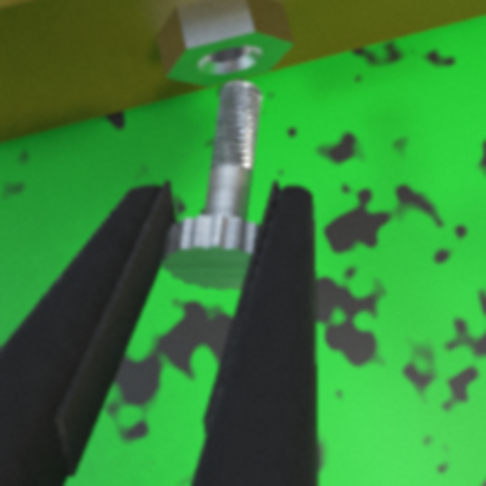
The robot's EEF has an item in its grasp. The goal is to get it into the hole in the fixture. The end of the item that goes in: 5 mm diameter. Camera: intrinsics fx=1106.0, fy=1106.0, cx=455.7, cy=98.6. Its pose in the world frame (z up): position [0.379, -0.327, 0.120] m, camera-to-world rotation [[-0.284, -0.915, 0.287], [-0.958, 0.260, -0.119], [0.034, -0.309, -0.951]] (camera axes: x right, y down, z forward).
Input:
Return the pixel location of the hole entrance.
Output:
(230, 60)
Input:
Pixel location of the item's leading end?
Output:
(241, 91)
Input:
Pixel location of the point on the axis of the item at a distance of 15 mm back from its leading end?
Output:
(227, 204)
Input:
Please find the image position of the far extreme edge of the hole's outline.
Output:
(232, 68)
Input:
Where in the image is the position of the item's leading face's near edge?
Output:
(240, 80)
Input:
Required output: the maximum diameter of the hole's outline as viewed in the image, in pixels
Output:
48
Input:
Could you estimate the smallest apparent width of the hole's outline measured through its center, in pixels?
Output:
18
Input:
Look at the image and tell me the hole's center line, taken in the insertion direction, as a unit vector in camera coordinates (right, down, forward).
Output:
[-0.28, -0.91, 0.29]
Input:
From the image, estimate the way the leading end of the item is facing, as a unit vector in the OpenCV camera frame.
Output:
[0.00, -0.84, 0.54]
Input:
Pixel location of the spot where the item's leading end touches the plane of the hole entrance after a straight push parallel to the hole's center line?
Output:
(233, 58)
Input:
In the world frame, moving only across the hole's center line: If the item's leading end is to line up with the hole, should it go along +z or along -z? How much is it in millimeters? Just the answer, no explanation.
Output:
1 mm -z
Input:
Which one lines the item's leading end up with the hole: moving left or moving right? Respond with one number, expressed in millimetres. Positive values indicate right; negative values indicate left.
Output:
0
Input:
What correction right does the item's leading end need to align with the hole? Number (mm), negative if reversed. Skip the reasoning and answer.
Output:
0
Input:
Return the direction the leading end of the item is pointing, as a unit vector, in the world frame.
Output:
[0.92, -0.29, -0.25]
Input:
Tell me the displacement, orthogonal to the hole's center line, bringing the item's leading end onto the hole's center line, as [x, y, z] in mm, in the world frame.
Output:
[0.0, 0.5, -0.5]
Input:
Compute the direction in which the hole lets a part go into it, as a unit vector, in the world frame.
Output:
[1.00, 0.00, 0.00]
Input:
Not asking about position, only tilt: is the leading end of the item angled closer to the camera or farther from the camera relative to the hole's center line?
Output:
Farther
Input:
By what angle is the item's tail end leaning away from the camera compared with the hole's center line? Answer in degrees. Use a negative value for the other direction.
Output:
-14
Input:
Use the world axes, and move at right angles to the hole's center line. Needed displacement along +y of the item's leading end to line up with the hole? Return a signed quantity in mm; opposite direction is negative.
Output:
0
